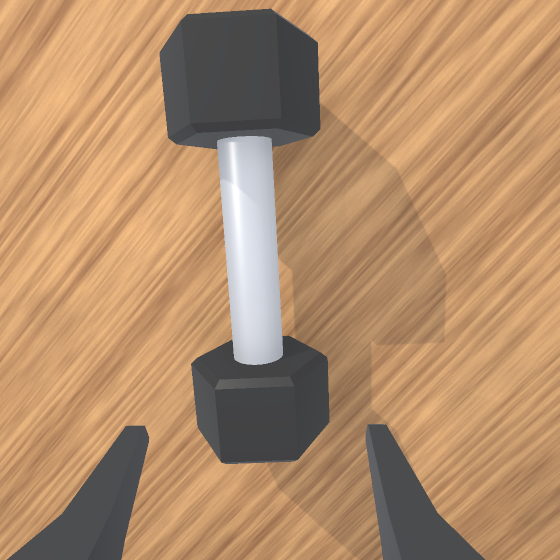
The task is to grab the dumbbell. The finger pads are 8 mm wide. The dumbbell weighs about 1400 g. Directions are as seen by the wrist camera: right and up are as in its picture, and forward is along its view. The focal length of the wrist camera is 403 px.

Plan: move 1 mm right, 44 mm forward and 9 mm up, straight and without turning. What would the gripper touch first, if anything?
Nothing

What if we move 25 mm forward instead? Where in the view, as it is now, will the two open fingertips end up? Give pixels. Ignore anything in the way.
(169, 405) and (351, 404)

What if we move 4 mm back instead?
(142, 436) and (369, 435)
